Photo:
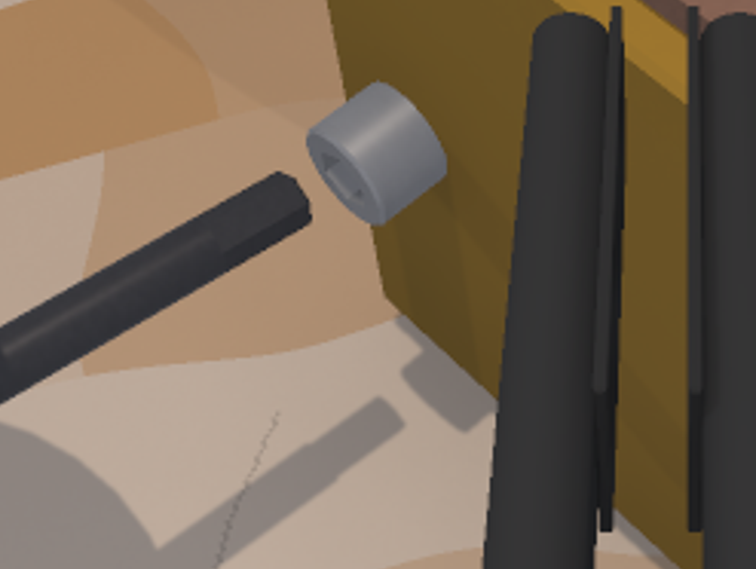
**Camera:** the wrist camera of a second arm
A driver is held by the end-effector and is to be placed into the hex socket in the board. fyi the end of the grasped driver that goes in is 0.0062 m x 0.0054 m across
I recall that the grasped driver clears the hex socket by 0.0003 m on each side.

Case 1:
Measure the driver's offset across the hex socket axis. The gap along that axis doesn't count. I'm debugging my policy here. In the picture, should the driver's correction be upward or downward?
Downward
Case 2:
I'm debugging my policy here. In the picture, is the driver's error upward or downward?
Upward
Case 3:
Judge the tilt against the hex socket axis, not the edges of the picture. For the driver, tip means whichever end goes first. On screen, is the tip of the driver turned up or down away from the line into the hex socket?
down
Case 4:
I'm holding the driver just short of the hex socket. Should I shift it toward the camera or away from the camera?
I should shift it toward the camera.
